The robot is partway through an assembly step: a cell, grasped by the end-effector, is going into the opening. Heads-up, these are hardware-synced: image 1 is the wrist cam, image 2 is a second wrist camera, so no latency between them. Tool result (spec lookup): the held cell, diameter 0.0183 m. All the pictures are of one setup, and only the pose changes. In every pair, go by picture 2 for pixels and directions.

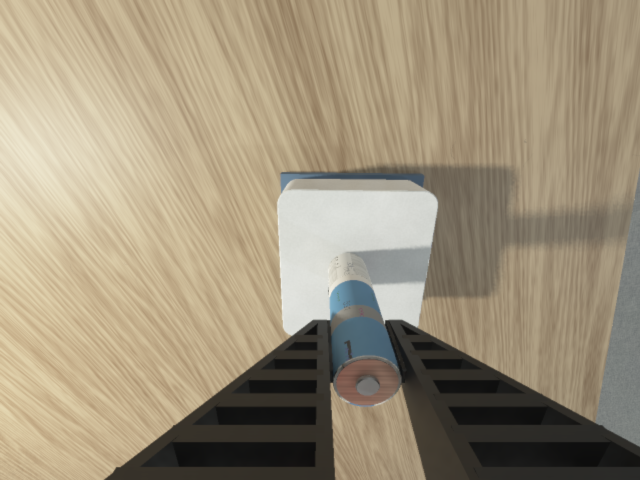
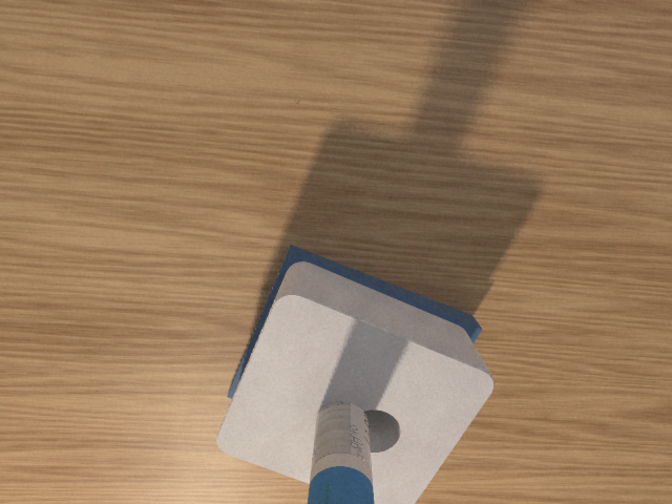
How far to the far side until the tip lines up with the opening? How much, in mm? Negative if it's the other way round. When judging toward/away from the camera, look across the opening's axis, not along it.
4.9

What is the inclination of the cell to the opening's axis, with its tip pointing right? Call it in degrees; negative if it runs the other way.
0

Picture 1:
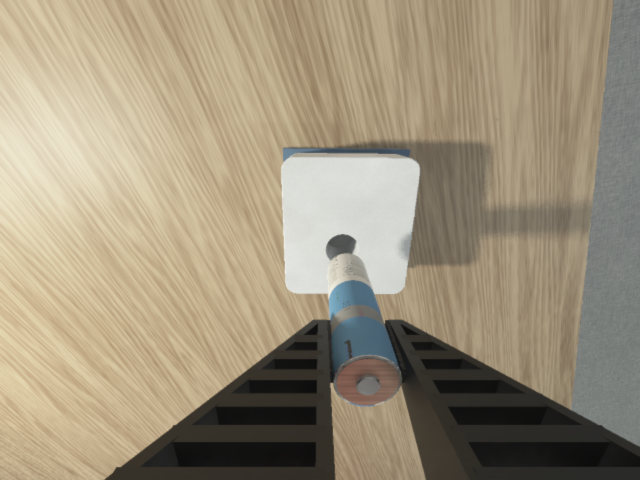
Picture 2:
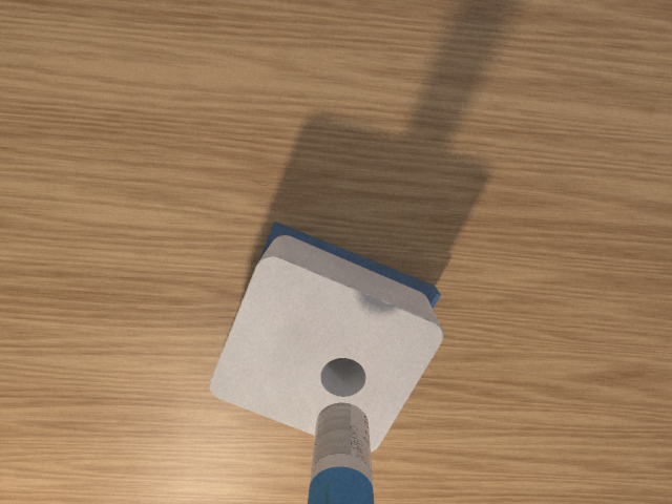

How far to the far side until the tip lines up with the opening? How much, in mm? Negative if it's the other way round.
0.0

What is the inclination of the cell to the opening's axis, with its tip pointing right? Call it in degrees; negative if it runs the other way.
0

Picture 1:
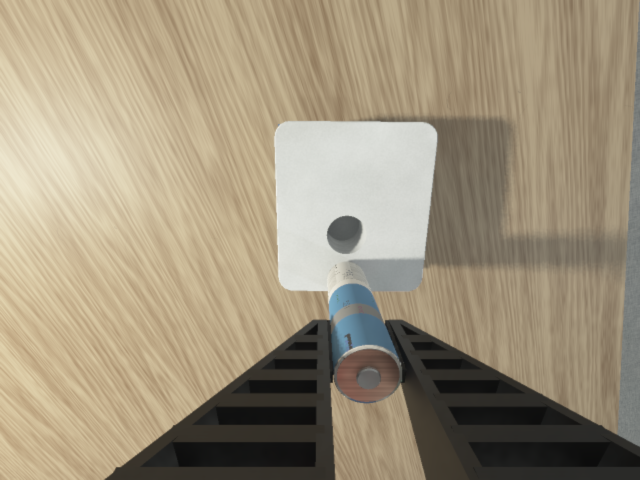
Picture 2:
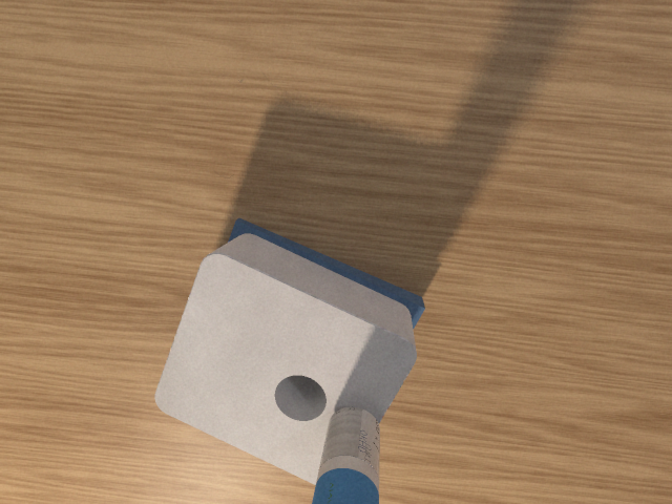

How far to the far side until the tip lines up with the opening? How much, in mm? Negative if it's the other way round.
-4.6

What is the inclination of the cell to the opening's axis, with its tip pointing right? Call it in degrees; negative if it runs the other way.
0

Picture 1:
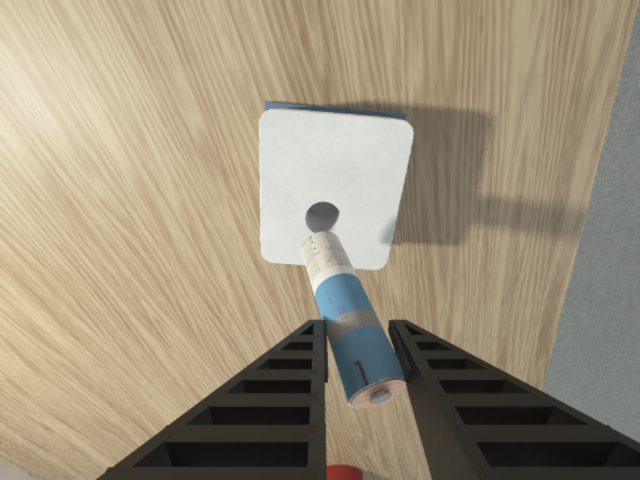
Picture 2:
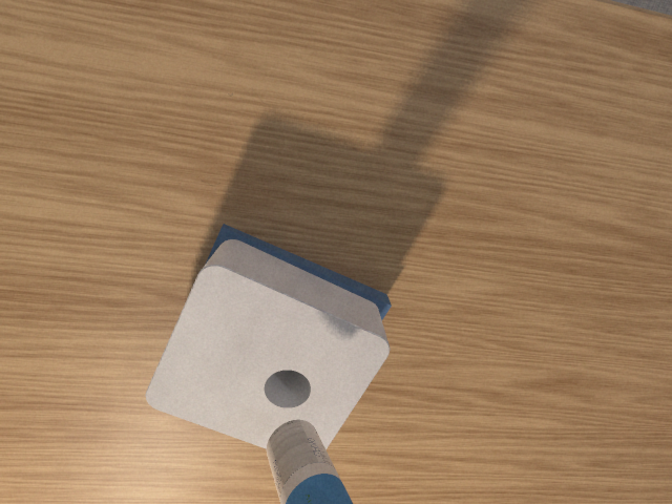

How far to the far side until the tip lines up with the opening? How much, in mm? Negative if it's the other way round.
-2.4

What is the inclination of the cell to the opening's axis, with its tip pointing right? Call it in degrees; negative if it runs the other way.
-18

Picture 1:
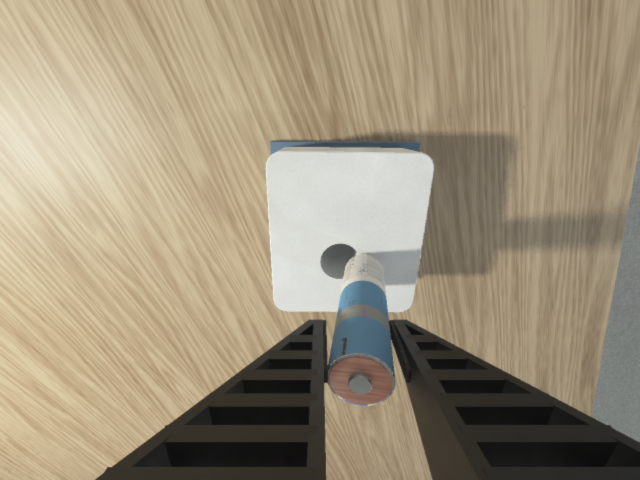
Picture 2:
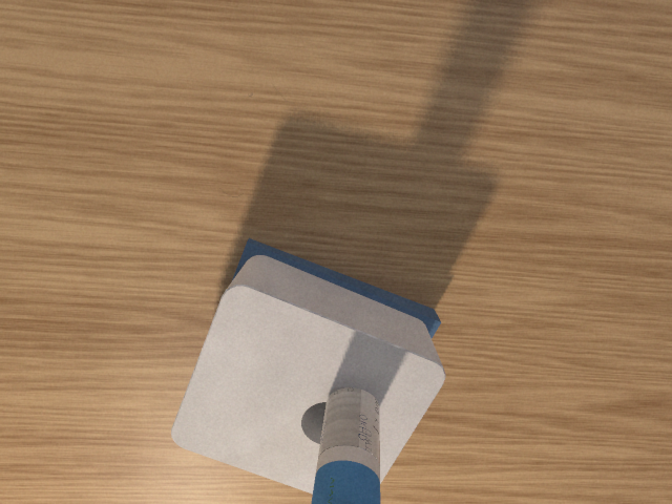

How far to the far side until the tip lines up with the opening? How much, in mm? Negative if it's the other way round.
9.0

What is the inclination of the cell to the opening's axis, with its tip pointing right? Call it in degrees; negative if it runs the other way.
5
